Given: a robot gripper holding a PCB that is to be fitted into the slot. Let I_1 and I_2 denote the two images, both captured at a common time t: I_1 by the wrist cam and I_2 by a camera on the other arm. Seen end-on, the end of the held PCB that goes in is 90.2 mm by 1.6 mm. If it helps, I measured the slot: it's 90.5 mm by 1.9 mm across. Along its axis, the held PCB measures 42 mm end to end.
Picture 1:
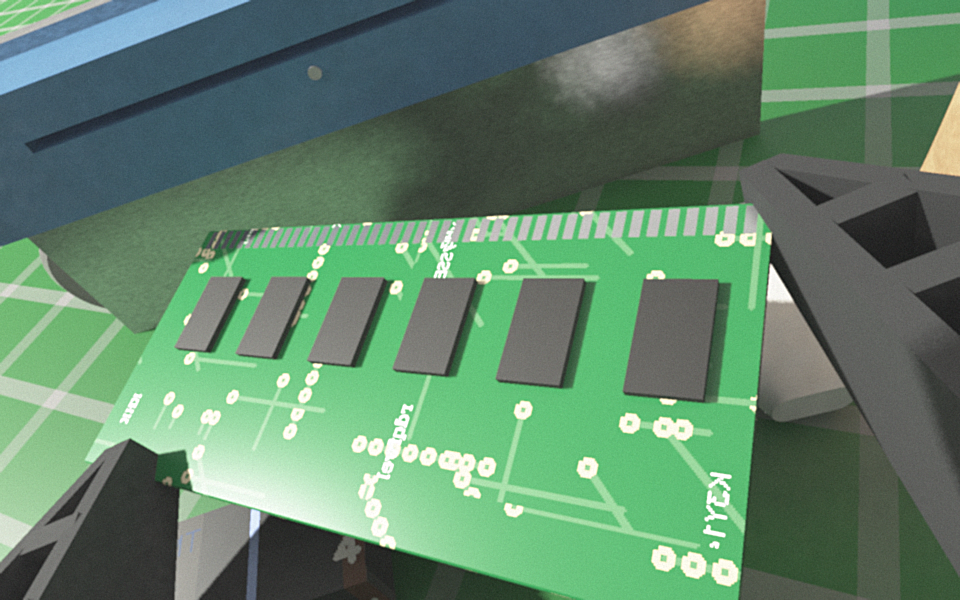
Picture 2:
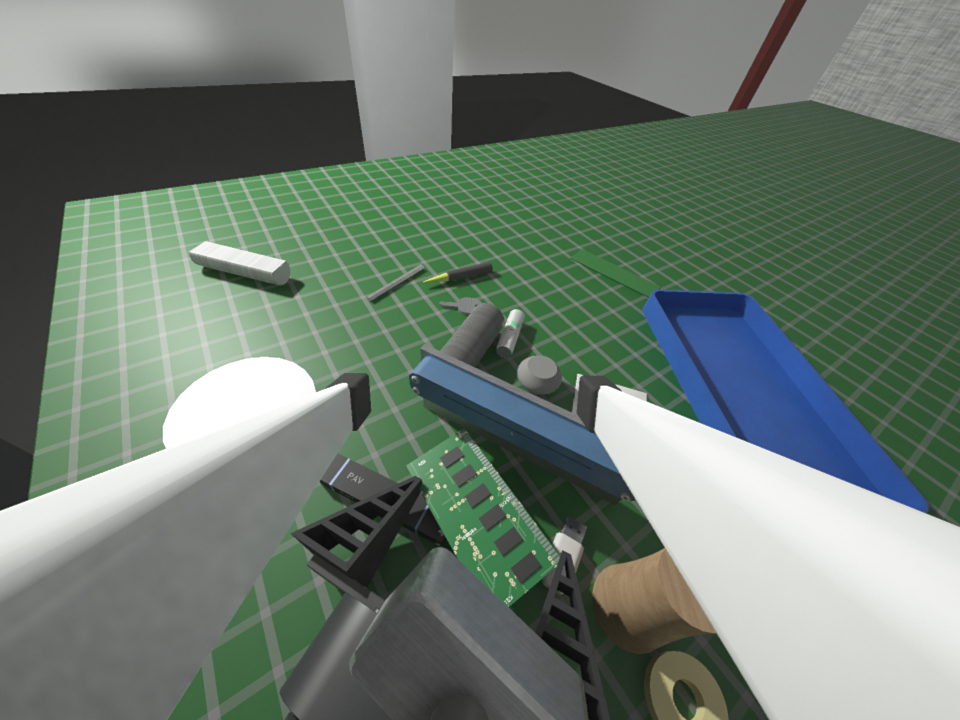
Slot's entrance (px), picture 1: [302, 48]
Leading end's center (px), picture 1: [421, 223]
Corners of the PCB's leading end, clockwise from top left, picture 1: [217, 230], [750, 202], [752, 211], [224, 235]
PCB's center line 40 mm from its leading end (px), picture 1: [313, 510]
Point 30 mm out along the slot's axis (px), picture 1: [286, 166]
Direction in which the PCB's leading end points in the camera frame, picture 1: [0.27, -0.87, 0.42]
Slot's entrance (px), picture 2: [513, 430]
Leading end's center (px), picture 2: [507, 485]
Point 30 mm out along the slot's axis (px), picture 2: [489, 475]
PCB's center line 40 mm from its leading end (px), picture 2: [445, 530]
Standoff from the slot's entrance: 21.9 mm
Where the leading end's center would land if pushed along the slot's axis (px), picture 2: [522, 454]
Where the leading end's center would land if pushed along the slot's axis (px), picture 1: [411, 139]
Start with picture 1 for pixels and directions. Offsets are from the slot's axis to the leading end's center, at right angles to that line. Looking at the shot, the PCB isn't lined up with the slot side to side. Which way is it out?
Right
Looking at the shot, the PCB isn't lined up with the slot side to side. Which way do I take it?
Left
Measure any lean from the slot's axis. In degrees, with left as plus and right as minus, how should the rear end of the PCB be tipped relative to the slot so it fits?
-20°
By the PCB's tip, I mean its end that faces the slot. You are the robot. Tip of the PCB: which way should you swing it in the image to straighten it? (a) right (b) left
b
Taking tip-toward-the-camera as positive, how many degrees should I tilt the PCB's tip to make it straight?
-22 degrees
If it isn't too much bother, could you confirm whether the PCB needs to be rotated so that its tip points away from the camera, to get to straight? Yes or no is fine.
Yes
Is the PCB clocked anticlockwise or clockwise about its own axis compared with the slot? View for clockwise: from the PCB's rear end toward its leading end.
Anticlockwise
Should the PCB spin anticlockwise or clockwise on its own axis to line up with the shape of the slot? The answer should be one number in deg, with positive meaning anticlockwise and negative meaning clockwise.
-9
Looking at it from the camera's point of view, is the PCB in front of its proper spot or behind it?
behind
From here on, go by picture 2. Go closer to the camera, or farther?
Closer.
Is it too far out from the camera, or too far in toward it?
Too far out from the camera, 18.8 mm.
